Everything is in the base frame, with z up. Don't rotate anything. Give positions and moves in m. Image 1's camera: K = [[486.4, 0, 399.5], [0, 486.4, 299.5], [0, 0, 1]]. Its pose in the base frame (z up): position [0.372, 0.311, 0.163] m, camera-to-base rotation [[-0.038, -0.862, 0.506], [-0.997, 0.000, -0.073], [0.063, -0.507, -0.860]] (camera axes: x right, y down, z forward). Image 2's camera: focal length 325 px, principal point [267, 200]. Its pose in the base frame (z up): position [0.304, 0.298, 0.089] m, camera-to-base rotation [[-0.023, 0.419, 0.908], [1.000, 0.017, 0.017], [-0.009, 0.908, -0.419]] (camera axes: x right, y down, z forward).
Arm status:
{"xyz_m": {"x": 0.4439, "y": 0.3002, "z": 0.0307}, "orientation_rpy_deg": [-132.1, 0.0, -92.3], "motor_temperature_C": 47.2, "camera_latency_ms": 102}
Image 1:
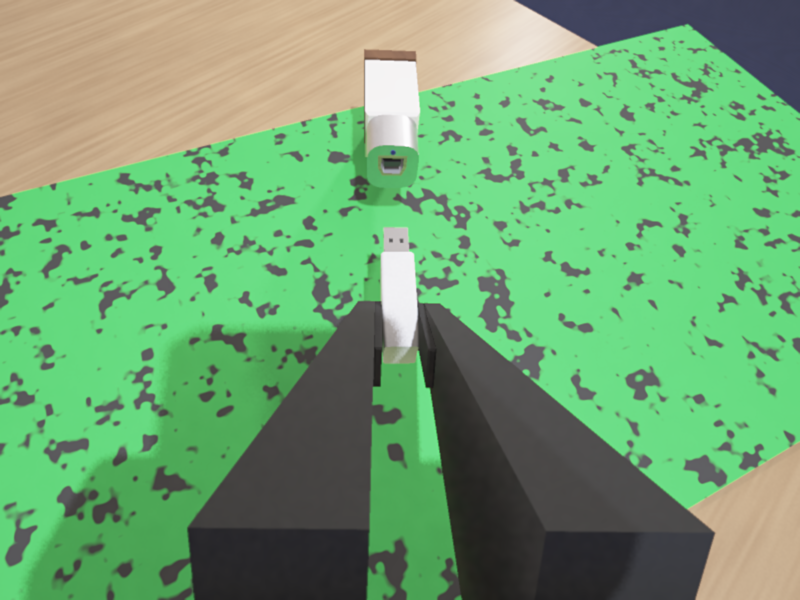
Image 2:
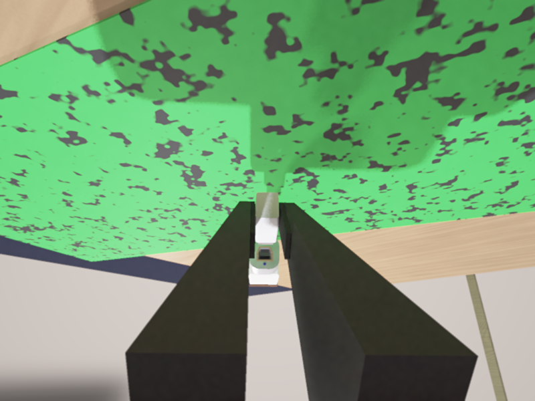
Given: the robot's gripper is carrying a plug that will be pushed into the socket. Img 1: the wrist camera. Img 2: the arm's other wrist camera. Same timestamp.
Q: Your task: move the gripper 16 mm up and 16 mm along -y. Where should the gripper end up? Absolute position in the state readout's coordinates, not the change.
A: {"x": 0.4439, "y": 0.2842, "z": 0.0467}
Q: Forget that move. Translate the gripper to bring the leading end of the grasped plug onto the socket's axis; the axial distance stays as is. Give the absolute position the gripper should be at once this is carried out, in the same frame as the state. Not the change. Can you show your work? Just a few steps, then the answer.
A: Now at {"x": 0.4439, "y": 0.3002, "z": 0.0307}
Move by {"x": 0.0000, "y": 0.0000, "z": -0.0001}
x: 0.4439 + 0.0000 = 0.4439
y: 0.3002 + 0.0000 = 0.3002
z: 0.0307 - 0.0001 = 0.0306
Answer: {"x": 0.4439, "y": 0.3002, "z": 0.0306}
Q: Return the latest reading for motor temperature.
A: 47.2 C
